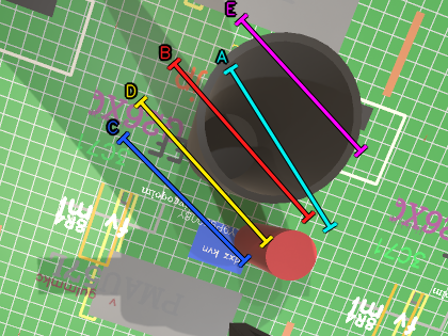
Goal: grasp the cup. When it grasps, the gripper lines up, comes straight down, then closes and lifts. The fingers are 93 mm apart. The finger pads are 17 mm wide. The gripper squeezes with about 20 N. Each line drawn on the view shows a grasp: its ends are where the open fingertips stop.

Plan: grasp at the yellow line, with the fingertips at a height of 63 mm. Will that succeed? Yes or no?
No
